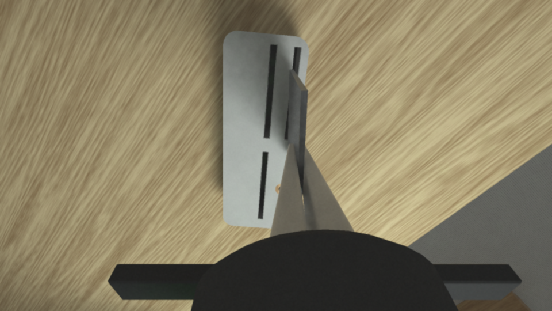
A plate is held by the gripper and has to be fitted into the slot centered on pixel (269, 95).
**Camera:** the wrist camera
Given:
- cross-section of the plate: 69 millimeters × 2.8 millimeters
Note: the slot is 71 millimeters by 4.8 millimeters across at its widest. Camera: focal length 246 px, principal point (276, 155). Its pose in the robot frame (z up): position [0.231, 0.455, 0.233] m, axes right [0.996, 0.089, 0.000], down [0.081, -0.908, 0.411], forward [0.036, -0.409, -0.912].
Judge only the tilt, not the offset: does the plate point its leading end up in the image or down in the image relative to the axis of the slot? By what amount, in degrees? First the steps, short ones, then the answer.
Leading end at (290, 116)
50 mm back along its center line: (294, 138)
If it were straight, that would be at (294, 138)
The difference has a component of 0.0 px up in the image
At about 1.58 px/mm, that's 0.0 / 1.58 = 0.0 mm
Its back end leans asin(0.0 / 50) = 0° that way
Final answer: 0°
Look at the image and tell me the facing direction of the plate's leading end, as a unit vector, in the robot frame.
[0.00, 0.00, -1.00]
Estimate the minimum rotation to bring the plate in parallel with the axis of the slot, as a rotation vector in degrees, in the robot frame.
[0, 0, 0]
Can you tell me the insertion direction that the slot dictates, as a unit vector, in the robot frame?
[0.00, 0.00, -1.00]
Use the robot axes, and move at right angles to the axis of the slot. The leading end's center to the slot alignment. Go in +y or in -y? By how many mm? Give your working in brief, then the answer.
Move right ≈ -15.9 mm, along [1.00, 0.09, 0.00]
Move down in the image ≈ -15.3 mm, along [0.09, -1.00, 0.00]
y: -15.9 × 0.09 + -15.3 × -1.0 = 13.9 mm
Final answer: +y, 13.9 mm
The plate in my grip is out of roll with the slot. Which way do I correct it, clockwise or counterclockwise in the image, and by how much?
Clockwise, by 5°.
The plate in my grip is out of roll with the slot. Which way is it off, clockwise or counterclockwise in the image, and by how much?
Counterclockwise, by 5°.
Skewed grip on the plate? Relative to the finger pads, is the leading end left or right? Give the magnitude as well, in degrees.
0°
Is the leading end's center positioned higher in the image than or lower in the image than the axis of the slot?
lower
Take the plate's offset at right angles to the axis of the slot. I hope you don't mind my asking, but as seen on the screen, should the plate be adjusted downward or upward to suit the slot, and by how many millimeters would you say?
Upward, 15.3 mm
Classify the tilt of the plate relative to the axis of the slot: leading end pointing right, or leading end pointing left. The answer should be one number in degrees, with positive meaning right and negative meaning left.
0
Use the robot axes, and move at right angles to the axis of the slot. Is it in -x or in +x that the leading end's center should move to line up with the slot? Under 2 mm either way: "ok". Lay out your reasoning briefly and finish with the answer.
Move right ≈ -15.9 mm, along [1.00, 0.09, 0.00]
Move down in the image ≈ -15.3 mm, along [0.09, -1.00, 0.00]
x: -15.9 × 1.0 + -15.3 × 0.09 = -17.3 mm
Final answer: -x
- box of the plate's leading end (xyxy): [287, 69, 293, 156]
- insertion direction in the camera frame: [0.00, -0.41, 0.91]
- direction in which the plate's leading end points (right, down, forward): [0.00, -0.41, 0.91]
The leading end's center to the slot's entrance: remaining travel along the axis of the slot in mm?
Hard to tell when looking along the axis: probably 0 to 19 mm. A side view would help.
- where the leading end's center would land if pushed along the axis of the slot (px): (289, 114)
